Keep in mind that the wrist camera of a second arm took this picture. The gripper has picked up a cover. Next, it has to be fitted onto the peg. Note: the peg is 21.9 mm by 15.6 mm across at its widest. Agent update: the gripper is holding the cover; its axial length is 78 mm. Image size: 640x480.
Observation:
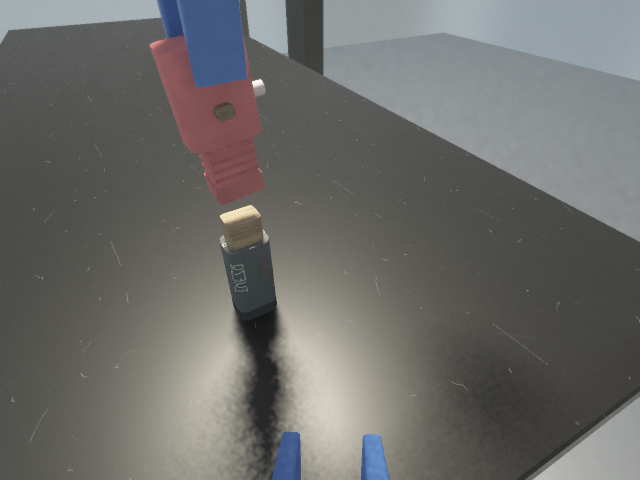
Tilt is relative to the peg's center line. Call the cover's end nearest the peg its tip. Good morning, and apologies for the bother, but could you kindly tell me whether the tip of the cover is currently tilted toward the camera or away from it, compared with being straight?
Away
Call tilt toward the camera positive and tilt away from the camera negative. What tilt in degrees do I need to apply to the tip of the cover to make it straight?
+2°
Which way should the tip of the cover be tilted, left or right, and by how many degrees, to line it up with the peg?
Left, 5 degrees
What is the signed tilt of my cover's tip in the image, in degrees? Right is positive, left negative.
5°
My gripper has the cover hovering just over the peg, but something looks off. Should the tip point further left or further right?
Further left.
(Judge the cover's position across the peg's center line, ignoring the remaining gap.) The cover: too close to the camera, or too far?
Too close
